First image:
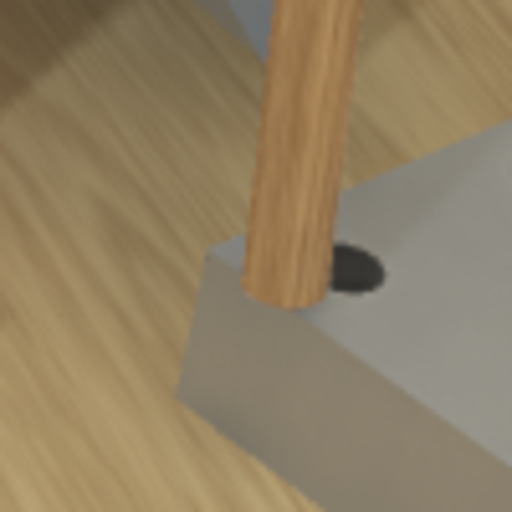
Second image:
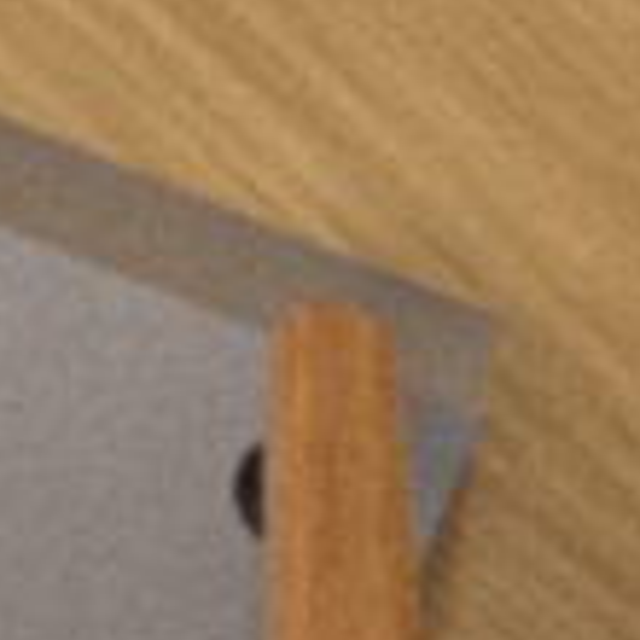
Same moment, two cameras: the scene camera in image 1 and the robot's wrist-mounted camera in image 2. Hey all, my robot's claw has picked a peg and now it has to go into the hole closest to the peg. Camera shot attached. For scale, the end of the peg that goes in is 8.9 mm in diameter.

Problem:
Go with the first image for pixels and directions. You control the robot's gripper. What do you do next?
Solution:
Swing the peg's rear end 6° right and 8° towards the camera, pivoting on its tip. Move the peg 5.3 mm right and 9.9 mm away from the camera. Then slide it straight in.
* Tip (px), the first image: [284, 291]
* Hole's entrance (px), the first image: [342, 267]
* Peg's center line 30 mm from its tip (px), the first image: [316, 25]
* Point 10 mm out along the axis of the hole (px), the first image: [361, 190]
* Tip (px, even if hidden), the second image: [329, 359]
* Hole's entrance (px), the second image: [296, 493]
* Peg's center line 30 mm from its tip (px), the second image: [341, 609]
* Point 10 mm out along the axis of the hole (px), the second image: [278, 556]
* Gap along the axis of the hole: 2.1 mm
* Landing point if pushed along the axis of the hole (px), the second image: [332, 348]
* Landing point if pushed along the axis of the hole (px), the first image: [280, 307]
